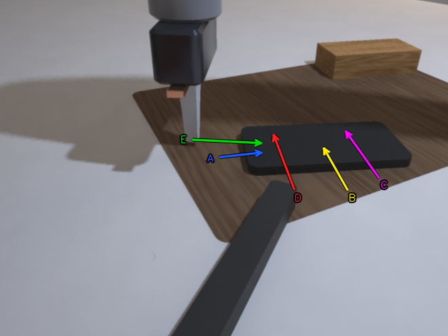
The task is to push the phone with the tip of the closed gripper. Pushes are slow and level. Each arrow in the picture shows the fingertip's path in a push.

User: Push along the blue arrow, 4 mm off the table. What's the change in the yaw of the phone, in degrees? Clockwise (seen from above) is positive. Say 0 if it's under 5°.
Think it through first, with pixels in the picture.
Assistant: The push goes from (220, 157) to (261, 152).
In the picture, it goes mostly right.
The center of mass is at (322, 145).
The push's line passes through the center of mass.
Pushing right, through the center of mass, slides it with almost no turn.
Answer: 0
